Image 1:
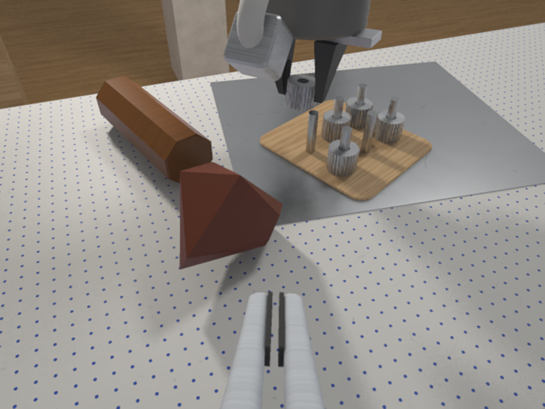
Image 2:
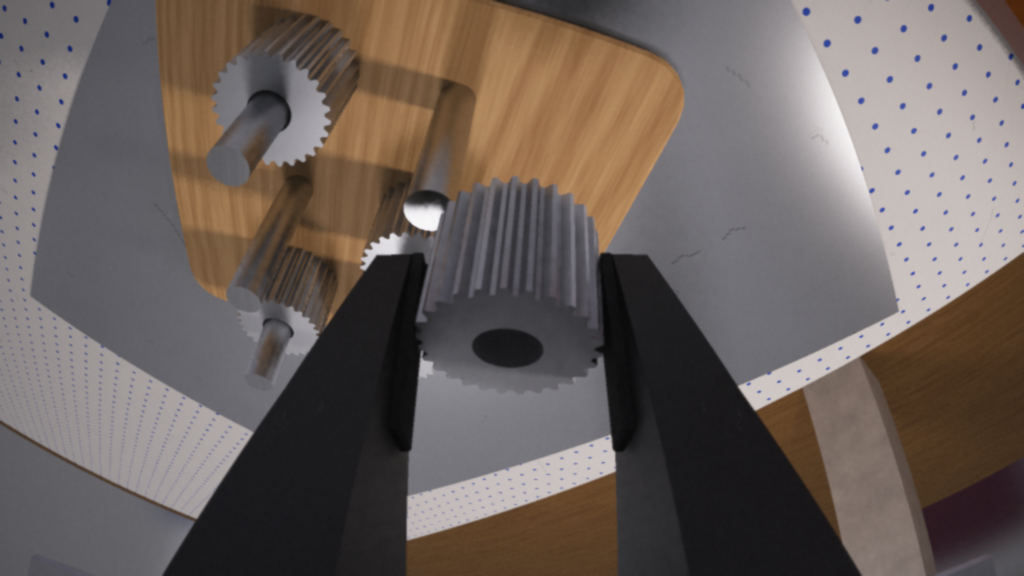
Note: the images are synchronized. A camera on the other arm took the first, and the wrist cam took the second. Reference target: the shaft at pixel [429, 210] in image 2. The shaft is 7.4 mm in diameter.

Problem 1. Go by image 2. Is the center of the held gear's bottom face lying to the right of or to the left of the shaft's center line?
Right
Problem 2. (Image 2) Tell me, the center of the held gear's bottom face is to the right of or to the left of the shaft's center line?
Right
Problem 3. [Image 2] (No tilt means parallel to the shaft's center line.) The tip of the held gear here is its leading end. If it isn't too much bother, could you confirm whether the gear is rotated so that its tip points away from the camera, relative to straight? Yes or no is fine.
No
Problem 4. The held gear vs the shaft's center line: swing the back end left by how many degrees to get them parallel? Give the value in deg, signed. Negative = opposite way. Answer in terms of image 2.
-2
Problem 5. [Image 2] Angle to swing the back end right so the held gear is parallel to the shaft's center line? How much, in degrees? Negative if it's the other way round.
2
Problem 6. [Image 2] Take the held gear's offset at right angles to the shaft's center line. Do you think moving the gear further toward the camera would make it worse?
No
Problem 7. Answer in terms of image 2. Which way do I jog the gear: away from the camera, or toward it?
toward
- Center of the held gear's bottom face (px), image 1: [300, 103]
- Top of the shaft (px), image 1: [313, 112]
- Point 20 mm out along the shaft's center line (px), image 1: [315, 87]
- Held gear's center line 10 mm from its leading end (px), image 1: [301, 91]
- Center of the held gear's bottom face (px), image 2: [517, 239]
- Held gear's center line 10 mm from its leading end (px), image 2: [512, 295]
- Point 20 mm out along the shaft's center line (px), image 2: [404, 320]
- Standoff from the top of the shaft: 2.5 mm
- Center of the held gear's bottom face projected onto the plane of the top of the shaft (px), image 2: [517, 228]
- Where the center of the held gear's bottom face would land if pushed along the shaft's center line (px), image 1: [300, 106]
